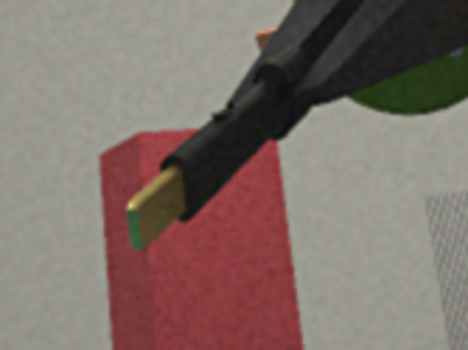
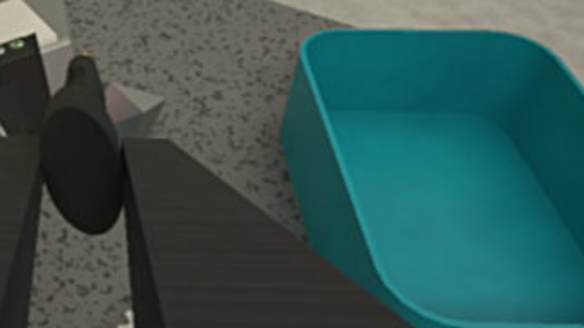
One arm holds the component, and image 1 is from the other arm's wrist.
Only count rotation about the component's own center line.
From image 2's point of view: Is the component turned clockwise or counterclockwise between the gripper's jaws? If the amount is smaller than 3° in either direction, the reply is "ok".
counterclockwise
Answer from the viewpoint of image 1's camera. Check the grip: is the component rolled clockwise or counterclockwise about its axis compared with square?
clockwise
